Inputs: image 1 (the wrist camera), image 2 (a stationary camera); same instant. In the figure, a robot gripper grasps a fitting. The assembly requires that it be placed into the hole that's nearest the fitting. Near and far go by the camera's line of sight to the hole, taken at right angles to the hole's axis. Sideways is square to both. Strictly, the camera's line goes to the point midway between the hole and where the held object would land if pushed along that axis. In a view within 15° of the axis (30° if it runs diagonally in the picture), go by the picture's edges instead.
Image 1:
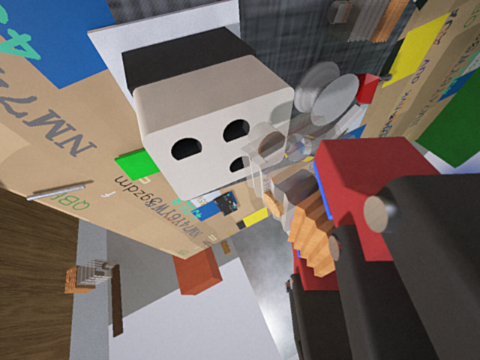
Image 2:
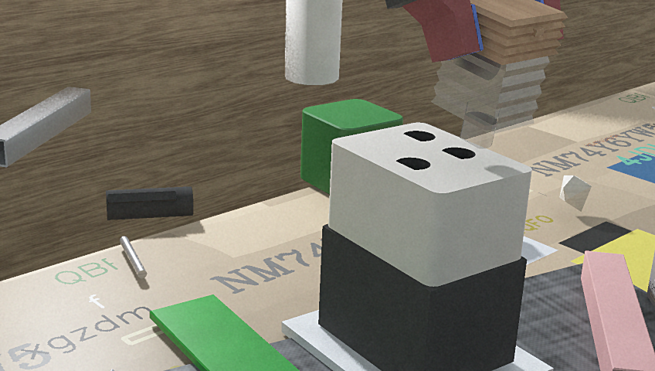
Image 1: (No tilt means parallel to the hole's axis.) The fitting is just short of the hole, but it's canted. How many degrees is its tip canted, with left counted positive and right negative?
+7°
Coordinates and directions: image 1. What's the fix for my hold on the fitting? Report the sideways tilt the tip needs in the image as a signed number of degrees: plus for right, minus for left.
7°
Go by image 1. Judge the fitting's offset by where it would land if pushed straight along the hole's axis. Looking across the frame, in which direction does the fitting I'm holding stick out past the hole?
To the right.
